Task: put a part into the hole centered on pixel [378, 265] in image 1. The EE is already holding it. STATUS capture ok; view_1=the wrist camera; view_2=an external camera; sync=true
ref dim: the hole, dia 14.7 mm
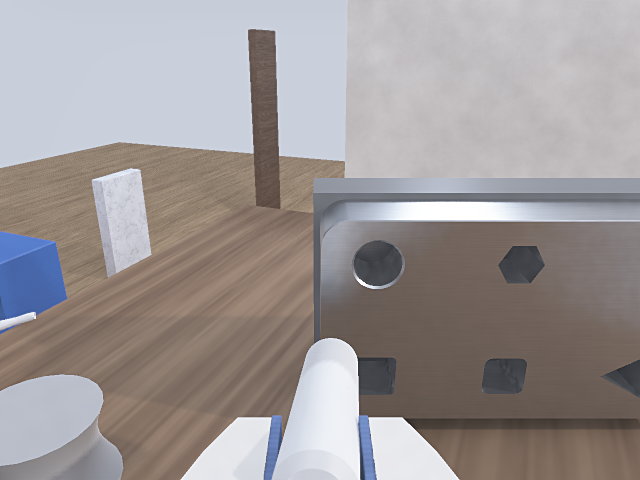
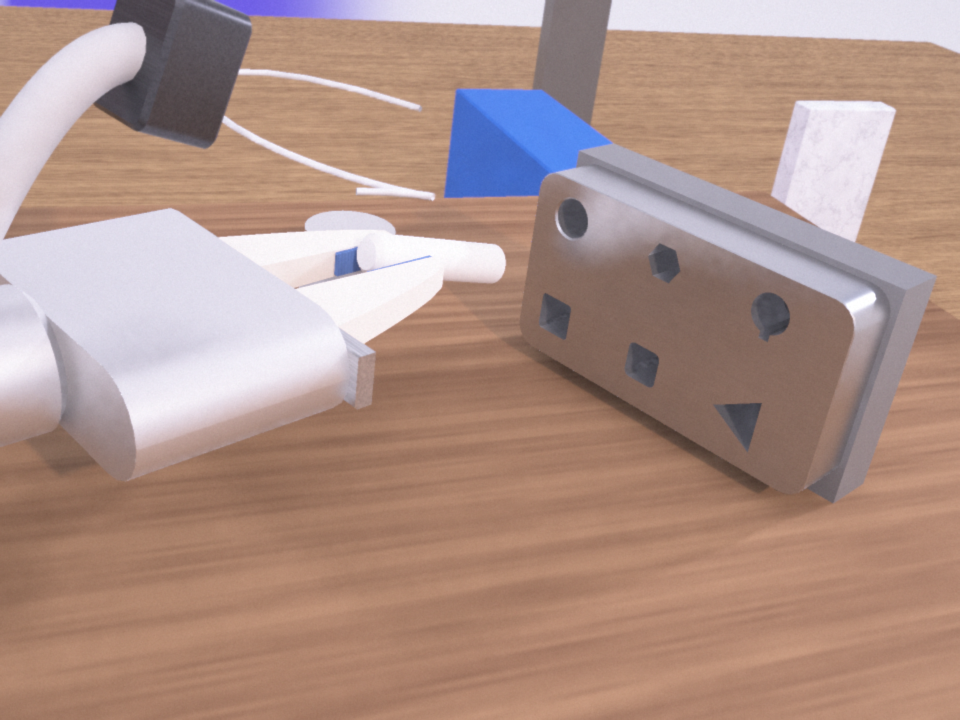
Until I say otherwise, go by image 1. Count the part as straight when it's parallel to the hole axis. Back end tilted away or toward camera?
toward
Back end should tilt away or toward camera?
away
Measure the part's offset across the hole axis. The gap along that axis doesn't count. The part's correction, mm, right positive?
17 mm
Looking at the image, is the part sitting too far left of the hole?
Yes
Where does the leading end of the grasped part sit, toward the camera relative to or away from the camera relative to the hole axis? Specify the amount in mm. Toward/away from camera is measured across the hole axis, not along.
away, 17 mm
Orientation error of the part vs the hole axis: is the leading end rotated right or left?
right
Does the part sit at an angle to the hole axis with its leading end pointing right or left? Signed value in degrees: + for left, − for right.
-1.8
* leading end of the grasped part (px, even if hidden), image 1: [331, 361]
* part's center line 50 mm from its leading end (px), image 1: [318, 463]
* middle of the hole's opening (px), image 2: [571, 218]
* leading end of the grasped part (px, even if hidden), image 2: [495, 264]
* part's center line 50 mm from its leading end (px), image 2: [390, 256]
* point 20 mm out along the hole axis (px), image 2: [533, 229]
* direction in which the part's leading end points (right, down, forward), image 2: [0.71, -0.01, 0.70]
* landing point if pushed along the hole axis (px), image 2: [535, 252]
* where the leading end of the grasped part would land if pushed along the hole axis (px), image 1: [330, 321]
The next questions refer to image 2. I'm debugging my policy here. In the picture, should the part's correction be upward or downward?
Upward
